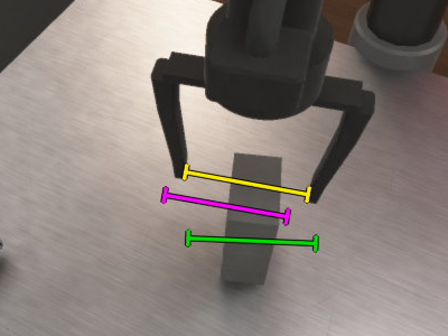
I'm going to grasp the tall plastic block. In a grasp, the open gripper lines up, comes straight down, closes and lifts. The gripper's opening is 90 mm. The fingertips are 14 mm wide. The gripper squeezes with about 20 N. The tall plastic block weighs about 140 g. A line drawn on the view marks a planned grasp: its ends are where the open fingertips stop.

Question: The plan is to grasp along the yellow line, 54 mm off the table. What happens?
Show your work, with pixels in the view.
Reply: Open fingertips: [185, 172] and [308, 194]
Way in: clear.
The fingers overlap it by 26 mm from their tips.
Width at the pads: 34 mm
Once gripped, the pads press on it about 5° from head-on.
Weight: about 140 g
Center of mass: [249, 221], 25 mm horizontally from the middle of where it's gripped
The pads can hold that.
Answer: It's held firmly, and lifts cleanly.
